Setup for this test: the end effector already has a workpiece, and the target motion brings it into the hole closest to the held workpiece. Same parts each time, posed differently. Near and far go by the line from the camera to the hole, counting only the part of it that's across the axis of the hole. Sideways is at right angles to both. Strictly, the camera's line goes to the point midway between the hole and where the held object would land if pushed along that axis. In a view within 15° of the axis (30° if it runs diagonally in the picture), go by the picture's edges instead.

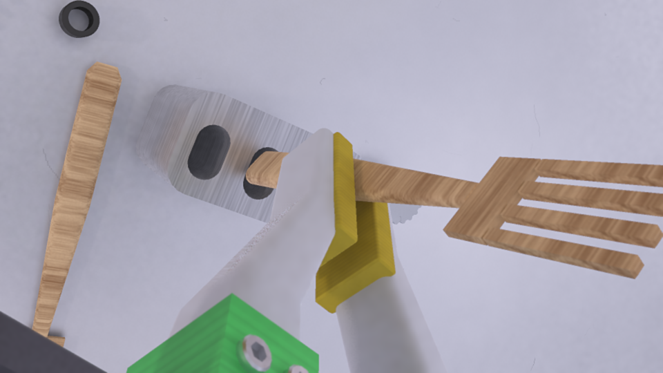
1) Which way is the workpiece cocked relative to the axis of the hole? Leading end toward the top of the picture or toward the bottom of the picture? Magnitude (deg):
Down, 6.4°
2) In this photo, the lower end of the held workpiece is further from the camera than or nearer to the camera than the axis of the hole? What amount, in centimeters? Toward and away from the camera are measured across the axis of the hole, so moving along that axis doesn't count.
Nearer, 0.40 cm
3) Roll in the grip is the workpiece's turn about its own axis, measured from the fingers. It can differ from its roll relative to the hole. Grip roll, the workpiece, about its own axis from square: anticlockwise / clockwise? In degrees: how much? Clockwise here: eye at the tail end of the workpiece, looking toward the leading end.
Clockwise, 6.6°
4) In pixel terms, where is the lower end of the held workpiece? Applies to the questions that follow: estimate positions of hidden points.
(256, 166)
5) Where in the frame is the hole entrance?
(263, 173)
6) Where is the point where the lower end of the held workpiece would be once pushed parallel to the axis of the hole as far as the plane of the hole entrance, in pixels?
(254, 165)
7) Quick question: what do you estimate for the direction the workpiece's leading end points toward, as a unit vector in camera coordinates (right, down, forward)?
[-0.48, -0.07, 0.87]

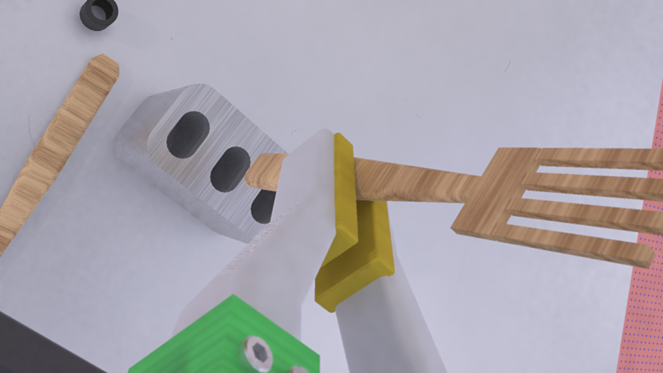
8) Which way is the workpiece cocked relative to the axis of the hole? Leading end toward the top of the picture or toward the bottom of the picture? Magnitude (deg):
Up, 0.2°
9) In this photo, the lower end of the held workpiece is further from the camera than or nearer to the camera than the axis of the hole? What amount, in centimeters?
Nearer, 0.20 cm
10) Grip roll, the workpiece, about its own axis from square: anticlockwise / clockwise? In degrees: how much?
0.0°
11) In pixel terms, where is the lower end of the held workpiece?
(254, 169)
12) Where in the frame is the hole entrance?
(230, 169)
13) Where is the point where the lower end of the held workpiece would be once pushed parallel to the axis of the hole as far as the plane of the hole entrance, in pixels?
(225, 167)
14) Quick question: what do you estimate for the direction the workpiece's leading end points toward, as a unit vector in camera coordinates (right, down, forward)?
[-0.50, -0.05, 0.87]

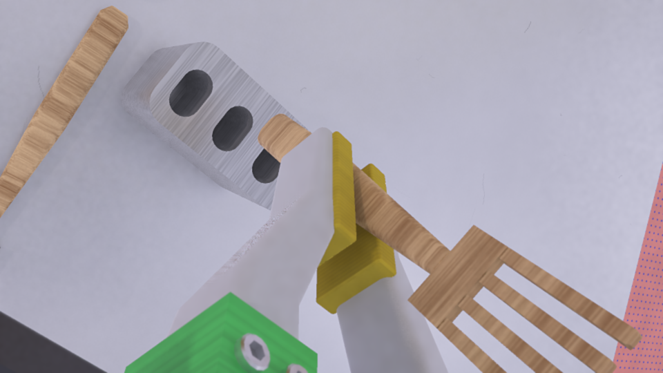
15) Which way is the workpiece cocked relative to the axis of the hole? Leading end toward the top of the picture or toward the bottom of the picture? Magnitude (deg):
Up, 10.7°
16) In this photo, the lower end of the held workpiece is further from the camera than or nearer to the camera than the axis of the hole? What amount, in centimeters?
Further, 0.17 cm
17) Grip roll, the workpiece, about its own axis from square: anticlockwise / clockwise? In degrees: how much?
Clockwise, 0.6°
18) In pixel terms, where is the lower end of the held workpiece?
(269, 127)
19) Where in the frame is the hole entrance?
(232, 128)
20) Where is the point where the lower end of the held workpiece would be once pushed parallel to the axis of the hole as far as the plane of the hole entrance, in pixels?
(238, 121)
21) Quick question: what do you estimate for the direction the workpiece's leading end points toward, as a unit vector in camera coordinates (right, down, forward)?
[-0.39, -0.32, 0.86]

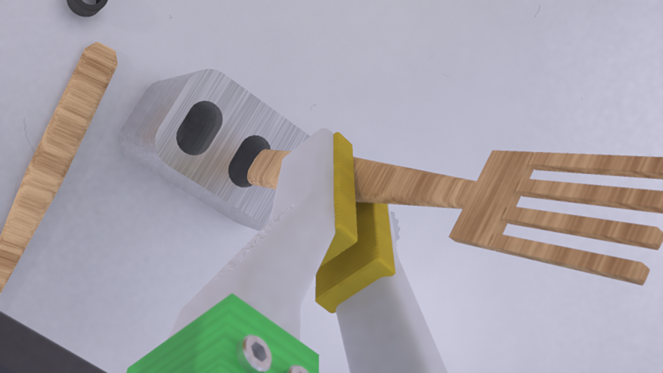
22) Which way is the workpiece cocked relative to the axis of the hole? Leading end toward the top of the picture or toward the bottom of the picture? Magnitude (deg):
0.0°
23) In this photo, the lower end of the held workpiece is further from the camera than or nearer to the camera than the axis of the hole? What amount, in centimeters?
Further, 0.20 cm
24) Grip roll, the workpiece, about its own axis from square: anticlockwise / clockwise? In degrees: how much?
Anticlockwise, 6.3°
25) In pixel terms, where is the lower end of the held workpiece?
(256, 166)
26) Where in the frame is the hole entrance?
(250, 161)
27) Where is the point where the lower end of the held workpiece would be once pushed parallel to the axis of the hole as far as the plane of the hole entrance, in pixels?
(255, 166)
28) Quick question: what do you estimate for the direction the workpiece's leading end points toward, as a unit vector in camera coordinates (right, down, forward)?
[-0.48, -0.07, 0.87]
